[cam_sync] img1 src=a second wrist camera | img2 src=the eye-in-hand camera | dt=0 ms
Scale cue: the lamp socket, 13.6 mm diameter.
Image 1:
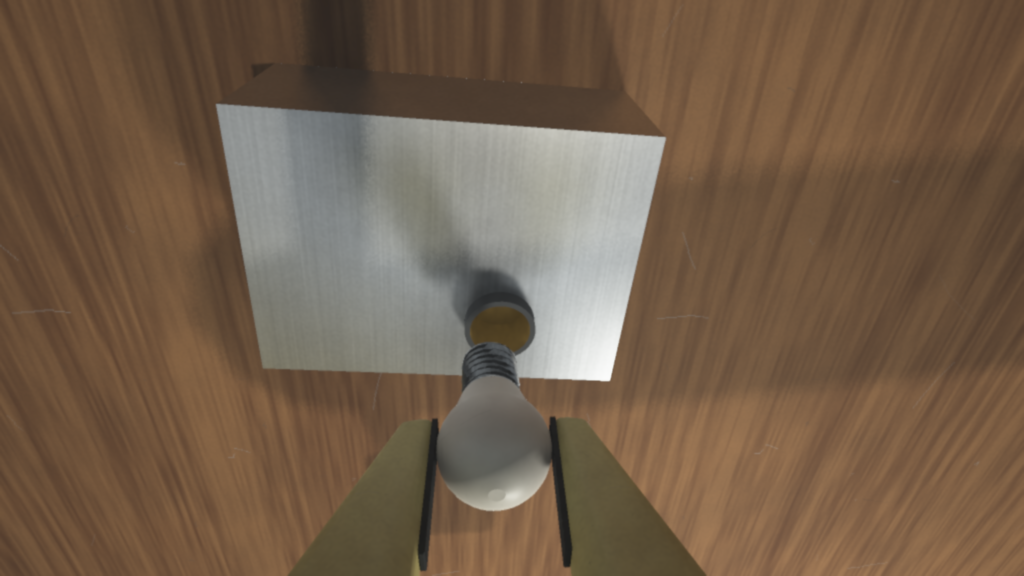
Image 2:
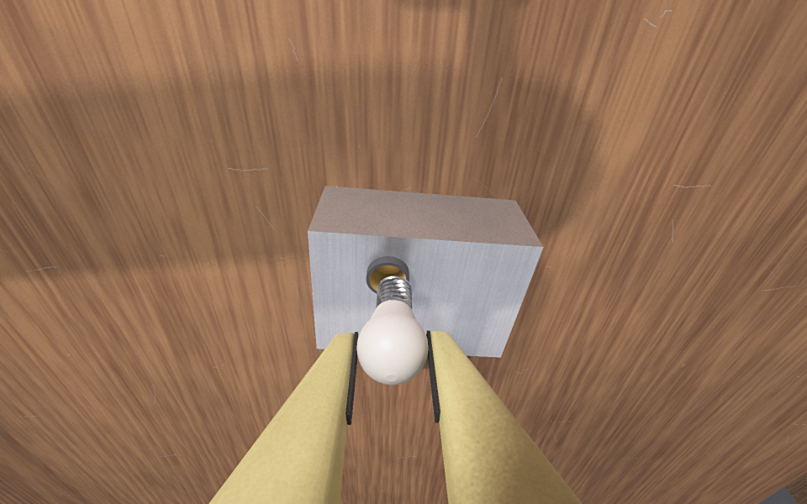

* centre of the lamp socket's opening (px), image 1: (500, 331)
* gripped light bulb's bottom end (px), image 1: (489, 362)
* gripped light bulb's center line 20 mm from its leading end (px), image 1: (493, 428)
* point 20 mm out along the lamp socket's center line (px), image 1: (503, 392)
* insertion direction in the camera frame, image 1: [-0.05, -0.53, 0.85]
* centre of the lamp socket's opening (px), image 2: (387, 280)
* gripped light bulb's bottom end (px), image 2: (394, 287)
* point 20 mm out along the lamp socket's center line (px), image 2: (386, 319)
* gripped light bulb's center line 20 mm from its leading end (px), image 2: (393, 333)
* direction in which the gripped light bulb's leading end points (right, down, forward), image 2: [0.00, -0.60, 0.80]
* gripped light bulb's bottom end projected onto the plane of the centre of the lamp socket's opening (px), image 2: (394, 274)
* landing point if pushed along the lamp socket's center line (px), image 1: (488, 341)

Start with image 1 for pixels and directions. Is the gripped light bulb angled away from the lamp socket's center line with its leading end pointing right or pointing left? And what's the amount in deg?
left, 1°

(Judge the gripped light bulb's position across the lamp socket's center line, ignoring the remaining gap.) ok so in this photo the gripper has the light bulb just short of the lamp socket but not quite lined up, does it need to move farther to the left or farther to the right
farther to the right

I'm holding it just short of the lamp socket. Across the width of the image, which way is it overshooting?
To the left.

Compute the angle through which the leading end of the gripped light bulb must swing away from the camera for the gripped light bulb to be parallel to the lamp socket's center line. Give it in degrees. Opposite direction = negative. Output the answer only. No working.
-2

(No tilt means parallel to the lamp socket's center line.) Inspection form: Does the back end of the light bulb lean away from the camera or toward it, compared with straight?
The back end leans 2° toward the camera.

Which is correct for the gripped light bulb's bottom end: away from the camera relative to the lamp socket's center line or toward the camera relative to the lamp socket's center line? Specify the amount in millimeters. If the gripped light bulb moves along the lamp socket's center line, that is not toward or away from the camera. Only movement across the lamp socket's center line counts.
away, 2.7 mm

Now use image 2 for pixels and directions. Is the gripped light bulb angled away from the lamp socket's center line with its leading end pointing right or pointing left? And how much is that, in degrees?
right, 1°
